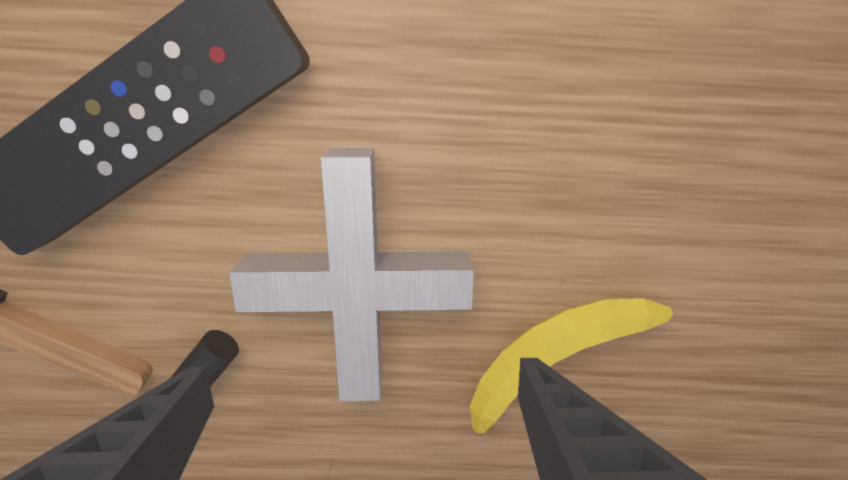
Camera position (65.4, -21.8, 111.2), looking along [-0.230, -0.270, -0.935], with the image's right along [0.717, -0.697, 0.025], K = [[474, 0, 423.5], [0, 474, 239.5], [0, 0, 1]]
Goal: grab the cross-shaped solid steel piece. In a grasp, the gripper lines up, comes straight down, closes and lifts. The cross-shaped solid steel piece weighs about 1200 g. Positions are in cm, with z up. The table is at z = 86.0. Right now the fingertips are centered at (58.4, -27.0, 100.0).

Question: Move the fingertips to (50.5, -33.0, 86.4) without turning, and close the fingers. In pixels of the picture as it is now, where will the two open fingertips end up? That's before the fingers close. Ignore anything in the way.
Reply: (298, 377) and (438, 373)

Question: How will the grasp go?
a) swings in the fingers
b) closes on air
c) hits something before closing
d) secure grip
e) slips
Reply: a

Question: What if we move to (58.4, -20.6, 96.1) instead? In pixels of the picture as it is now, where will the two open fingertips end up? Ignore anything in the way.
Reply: (97, 197) and (369, 191)

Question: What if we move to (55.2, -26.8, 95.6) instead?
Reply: (200, 361) and (429, 354)

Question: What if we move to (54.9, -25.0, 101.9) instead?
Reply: (27, 475) and (378, 464)

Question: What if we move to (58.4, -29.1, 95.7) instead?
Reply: (301, 348) and (531, 342)

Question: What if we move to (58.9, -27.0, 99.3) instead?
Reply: (229, 362) and (526, 354)

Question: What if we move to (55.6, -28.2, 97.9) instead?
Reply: (212, 417) and (467, 410)

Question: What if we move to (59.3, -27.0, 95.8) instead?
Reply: (269, 299) and (511, 292)
